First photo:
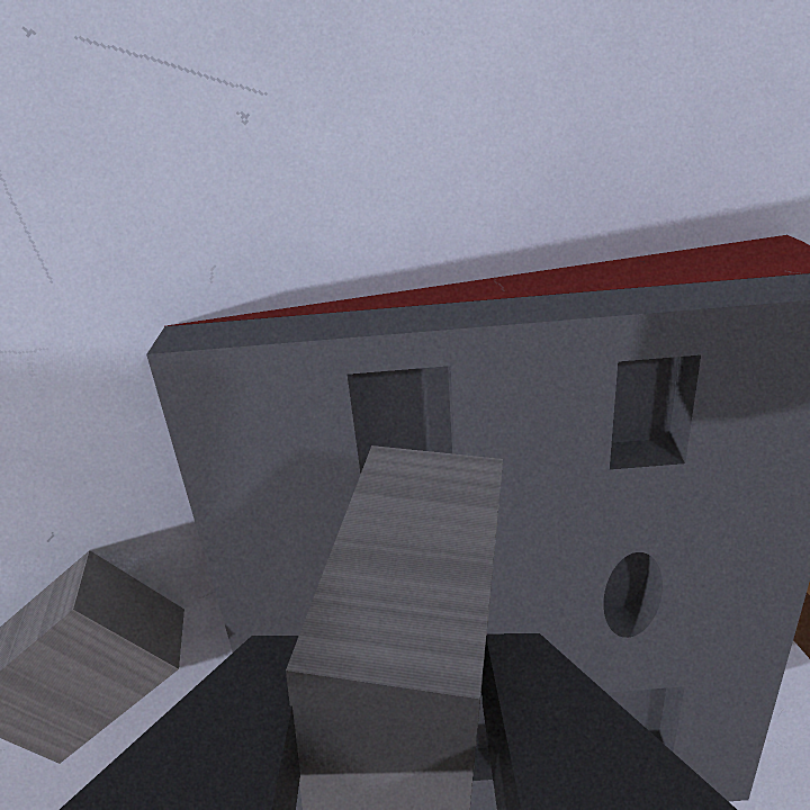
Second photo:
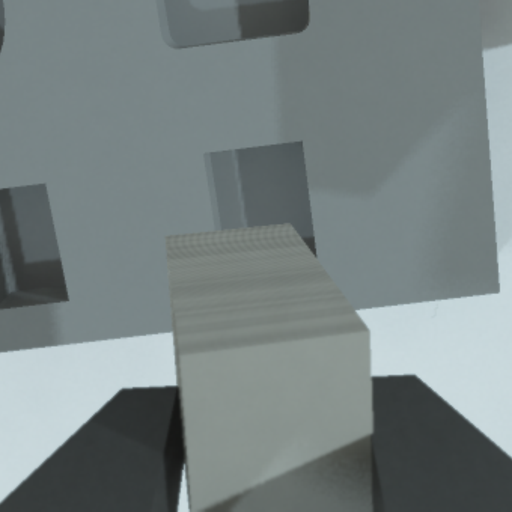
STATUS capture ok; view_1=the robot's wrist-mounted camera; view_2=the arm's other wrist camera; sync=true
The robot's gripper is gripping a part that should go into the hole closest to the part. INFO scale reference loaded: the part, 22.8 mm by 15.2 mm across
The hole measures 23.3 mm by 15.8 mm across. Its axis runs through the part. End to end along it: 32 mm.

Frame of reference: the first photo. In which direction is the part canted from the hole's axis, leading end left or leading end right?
right
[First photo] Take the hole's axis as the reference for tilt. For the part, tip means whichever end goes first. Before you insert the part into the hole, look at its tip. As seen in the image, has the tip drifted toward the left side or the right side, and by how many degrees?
The right side, 11 degrees
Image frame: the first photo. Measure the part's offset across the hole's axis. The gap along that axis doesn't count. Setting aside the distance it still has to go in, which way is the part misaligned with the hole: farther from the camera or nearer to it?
Nearer
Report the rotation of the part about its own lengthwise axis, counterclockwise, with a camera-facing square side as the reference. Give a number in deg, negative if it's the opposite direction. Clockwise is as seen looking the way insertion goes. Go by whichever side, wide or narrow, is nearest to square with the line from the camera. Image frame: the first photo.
+8
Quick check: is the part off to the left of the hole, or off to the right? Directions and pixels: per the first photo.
It's off to the right.
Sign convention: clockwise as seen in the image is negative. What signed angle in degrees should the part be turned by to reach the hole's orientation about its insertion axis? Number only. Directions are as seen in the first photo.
5
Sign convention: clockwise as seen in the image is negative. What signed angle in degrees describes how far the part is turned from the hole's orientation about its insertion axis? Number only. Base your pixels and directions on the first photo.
-5
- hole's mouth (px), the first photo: (404, 434)
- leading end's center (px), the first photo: (433, 528)
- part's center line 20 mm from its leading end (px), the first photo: (406, 659)
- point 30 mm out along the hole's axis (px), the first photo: (410, 564)
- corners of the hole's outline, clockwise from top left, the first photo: (347, 374), (450, 365), (456, 489), (363, 497)
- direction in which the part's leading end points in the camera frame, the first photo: [0.16, -0.51, 0.85]
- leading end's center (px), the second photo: (234, 318)
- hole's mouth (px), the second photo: (262, 217)
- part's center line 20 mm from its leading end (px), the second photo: (260, 399)
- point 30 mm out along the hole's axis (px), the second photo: (254, 290)
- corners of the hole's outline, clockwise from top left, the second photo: (203, 153), (302, 140), (319, 280), (224, 291)
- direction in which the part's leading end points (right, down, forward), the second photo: [-0.20, -0.17, 0.97]
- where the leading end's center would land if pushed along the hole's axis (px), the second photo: (246, 243)
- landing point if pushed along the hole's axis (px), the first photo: (423, 412)
